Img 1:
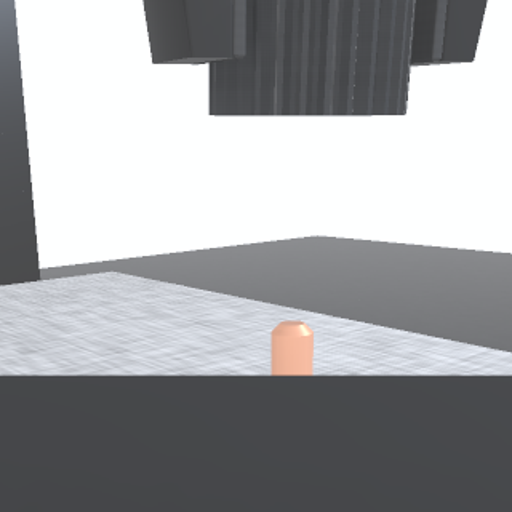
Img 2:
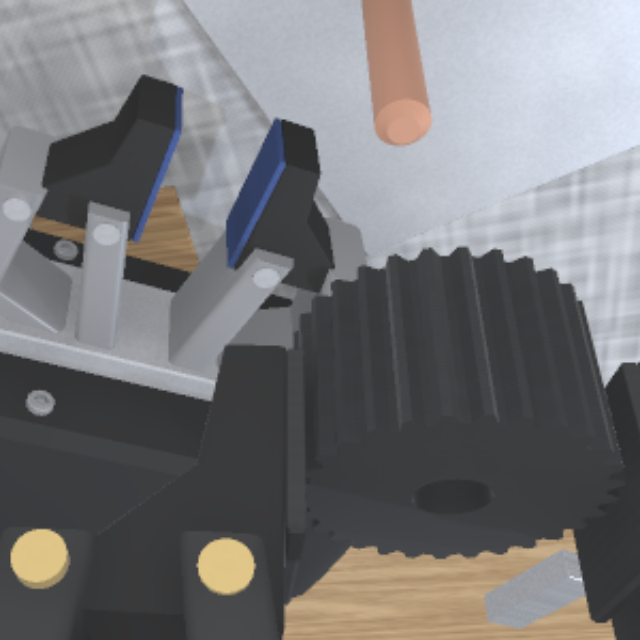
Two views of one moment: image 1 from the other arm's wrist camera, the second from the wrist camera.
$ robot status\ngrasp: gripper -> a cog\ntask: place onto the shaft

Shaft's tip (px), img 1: [292, 323]
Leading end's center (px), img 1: [306, 114]
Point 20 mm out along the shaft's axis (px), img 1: [293, 205]
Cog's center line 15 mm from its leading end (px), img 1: [310, 9]
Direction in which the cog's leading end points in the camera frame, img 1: [0.00, 0.93, 0.36]
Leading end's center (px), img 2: [433, 341]
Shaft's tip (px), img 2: [403, 130]
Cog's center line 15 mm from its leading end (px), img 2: [448, 462]
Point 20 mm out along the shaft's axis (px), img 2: [418, 235]
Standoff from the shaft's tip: 34.1 mm
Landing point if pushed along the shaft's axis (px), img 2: [406, 146]
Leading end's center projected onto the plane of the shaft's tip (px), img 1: [303, 325]

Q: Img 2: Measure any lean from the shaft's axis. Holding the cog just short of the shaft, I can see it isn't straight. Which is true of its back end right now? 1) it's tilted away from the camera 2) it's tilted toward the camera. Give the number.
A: 1

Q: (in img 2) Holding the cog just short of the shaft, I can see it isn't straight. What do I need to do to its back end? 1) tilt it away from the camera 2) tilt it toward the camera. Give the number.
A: 2

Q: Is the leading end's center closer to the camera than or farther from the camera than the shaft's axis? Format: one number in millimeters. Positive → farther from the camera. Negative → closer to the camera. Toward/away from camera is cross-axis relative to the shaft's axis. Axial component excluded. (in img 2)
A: 2.7

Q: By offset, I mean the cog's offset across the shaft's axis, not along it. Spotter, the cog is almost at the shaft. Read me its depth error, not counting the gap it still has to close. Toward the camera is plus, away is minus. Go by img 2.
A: -2.7 mm

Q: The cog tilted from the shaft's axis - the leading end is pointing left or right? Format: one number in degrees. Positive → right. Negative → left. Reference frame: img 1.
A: -2

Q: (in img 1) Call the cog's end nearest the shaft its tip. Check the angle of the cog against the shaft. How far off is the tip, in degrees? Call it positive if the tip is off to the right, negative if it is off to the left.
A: -2°
